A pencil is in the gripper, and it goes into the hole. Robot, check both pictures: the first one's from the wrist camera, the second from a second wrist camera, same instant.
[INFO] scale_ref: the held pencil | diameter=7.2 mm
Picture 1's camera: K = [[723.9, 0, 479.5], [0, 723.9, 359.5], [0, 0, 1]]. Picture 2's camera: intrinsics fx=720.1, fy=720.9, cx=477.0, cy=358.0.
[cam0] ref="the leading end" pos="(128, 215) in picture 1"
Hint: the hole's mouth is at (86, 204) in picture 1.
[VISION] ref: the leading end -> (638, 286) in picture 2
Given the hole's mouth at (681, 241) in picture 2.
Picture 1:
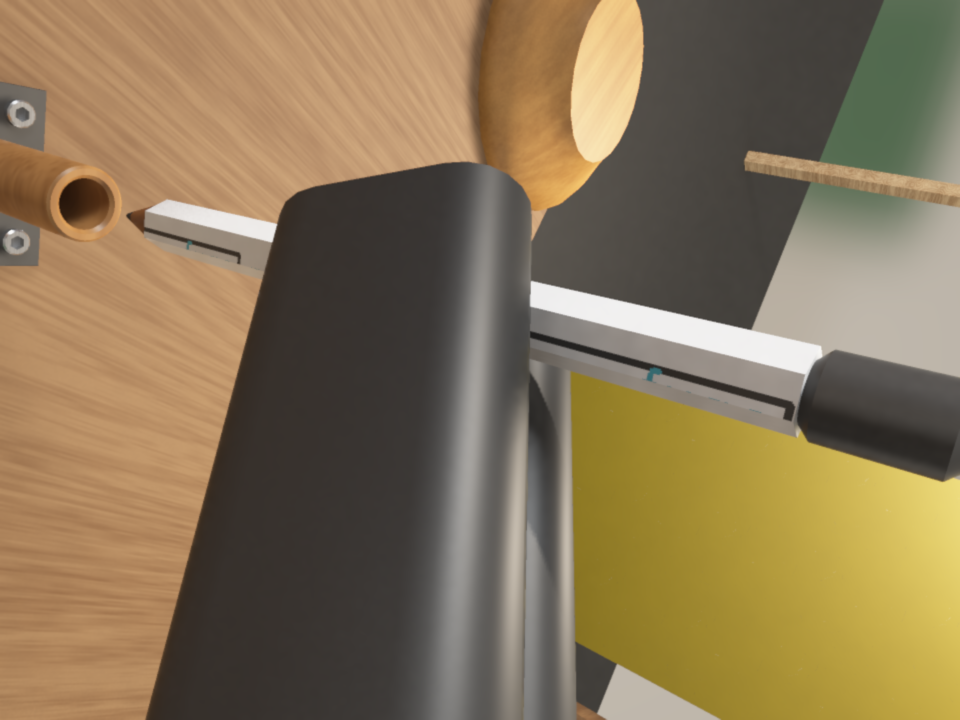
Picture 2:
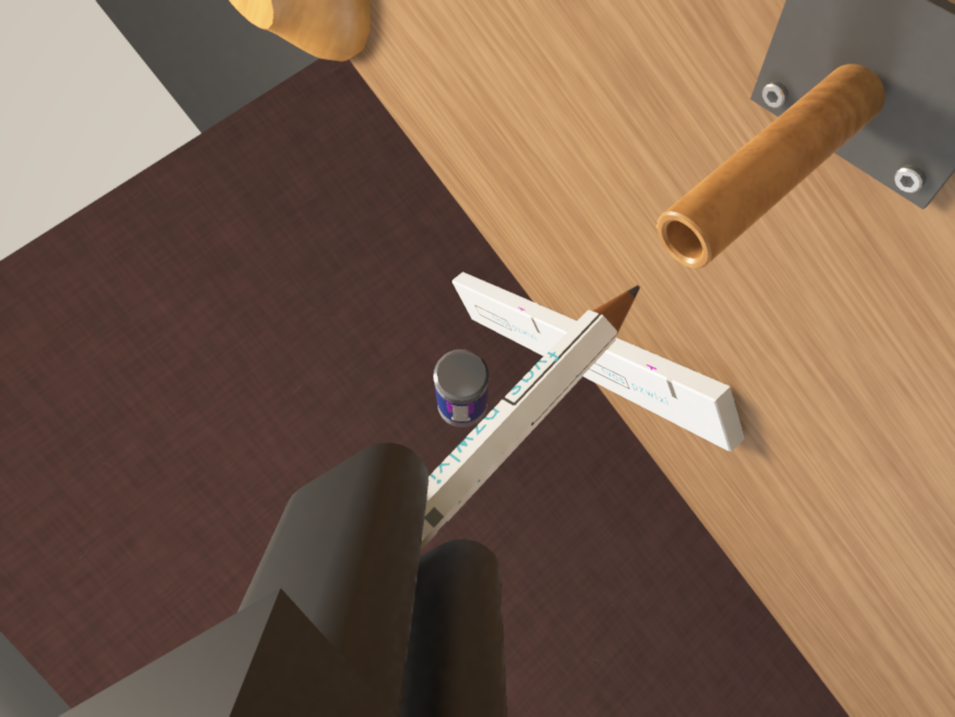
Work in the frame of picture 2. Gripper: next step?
Tilt the pencil's tail end 5° toward the top of the picture, pivoting on its leading end. Shift the pencil 0.10 cm toward the top of the picture. Then slide it straight in.
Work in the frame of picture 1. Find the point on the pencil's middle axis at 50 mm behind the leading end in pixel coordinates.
(367, 277)
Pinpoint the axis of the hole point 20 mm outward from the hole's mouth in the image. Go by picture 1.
(166, 232)
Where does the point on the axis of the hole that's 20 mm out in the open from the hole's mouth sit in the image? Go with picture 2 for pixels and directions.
(603, 308)
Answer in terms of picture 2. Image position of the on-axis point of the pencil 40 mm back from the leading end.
(482, 452)
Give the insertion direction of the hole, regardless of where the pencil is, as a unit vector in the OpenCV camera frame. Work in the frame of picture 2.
[0.74, -0.62, 0.26]
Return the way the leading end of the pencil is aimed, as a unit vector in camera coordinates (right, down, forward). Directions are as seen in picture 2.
[0.68, -0.69, 0.24]
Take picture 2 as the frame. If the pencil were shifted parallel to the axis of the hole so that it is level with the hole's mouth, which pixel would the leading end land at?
(684, 246)
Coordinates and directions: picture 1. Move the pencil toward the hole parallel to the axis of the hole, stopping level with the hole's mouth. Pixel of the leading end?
(82, 200)
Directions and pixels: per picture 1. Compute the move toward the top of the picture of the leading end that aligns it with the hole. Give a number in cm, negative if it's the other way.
-0.05
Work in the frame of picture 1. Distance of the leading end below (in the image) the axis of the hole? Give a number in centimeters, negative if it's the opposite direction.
-0.05
